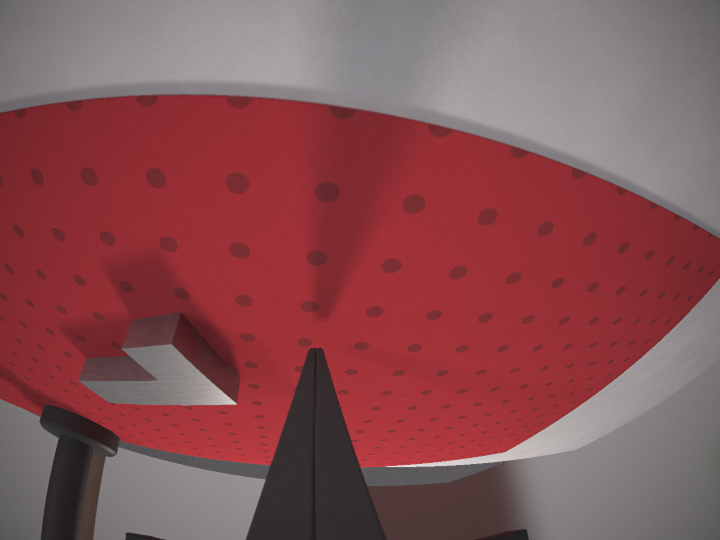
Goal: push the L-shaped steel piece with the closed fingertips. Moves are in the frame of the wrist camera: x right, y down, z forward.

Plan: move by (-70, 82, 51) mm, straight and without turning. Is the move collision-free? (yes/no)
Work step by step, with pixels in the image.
Path of the gripper's tip: (316, 351) to (218, 453)
Height above the table: 6 mm to 24 mm
Nothing is in the way.
Answer: yes
